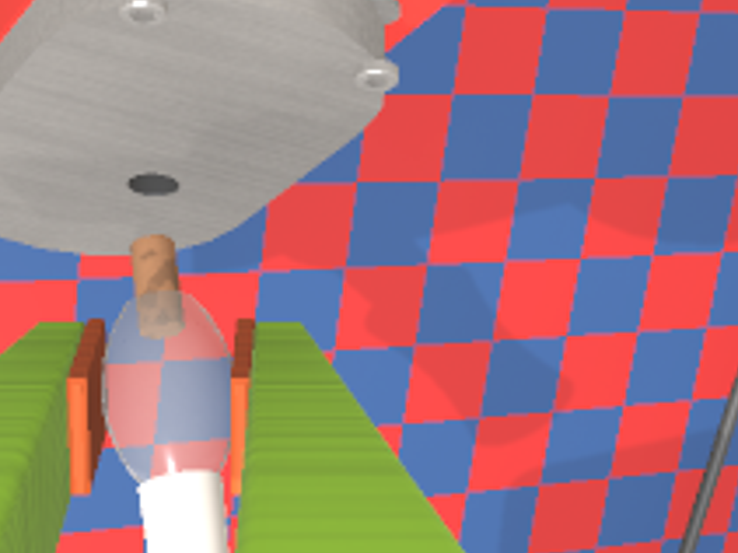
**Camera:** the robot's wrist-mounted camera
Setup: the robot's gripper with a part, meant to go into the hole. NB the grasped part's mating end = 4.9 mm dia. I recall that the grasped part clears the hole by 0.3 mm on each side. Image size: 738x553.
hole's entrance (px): [153, 185]
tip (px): [152, 243]
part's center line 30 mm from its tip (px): [184, 514]
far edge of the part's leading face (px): [151, 252]
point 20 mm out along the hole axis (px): [144, 358]
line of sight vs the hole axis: 65°
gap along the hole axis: 6.1 mm
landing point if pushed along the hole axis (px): [154, 193]
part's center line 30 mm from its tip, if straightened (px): [138, 517]
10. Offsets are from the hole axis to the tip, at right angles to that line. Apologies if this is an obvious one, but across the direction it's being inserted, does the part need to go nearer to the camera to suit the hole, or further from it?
nearer
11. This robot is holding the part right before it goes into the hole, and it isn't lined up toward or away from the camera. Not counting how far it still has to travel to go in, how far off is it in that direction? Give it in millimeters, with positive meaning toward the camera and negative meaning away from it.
-2.2 mm
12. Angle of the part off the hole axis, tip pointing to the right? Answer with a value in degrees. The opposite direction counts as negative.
-9
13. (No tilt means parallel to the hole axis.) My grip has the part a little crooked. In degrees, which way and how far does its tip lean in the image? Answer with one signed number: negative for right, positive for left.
9°
